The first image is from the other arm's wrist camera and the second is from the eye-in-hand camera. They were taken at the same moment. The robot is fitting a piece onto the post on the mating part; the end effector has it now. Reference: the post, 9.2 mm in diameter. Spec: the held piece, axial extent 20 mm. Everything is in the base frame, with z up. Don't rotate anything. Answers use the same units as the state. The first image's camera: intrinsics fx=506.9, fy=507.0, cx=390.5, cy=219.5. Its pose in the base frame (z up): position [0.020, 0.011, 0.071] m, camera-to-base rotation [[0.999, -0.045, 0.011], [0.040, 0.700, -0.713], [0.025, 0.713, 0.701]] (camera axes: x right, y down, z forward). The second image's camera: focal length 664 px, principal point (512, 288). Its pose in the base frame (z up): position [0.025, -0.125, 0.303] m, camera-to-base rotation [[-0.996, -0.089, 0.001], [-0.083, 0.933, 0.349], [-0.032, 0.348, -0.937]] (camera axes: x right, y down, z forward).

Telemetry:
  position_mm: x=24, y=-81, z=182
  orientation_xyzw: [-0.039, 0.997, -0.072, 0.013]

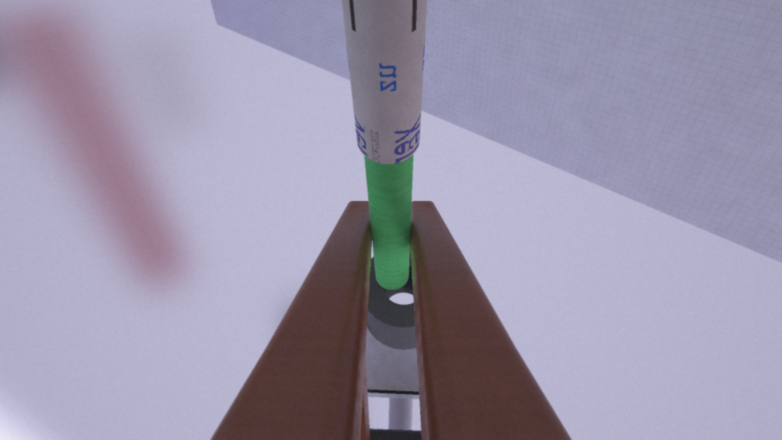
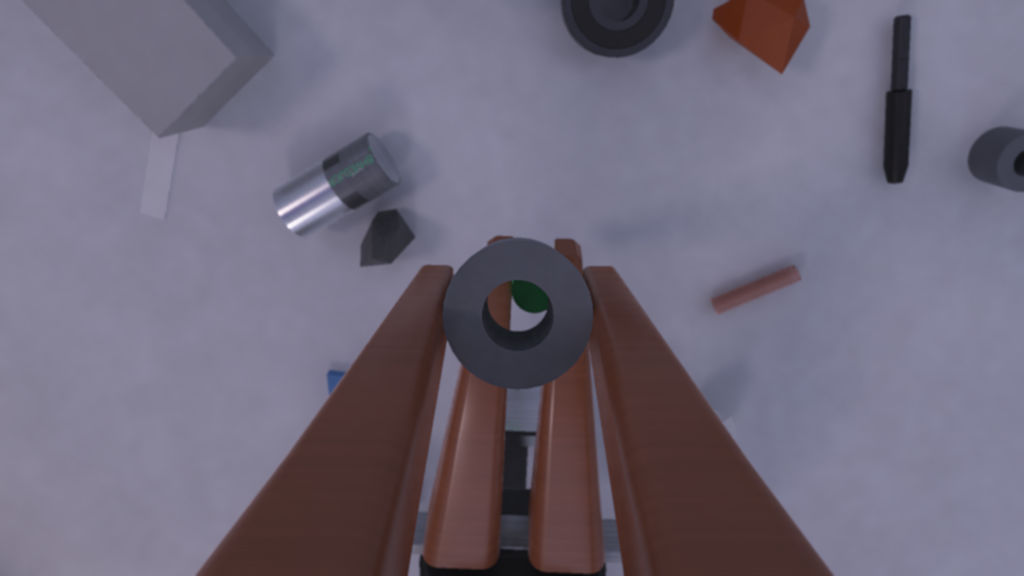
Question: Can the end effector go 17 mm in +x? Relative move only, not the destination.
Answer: x=17, y=0, z=0
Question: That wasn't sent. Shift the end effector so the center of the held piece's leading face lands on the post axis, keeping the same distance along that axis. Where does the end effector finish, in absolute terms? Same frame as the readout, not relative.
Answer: x=21, y=-83, z=181
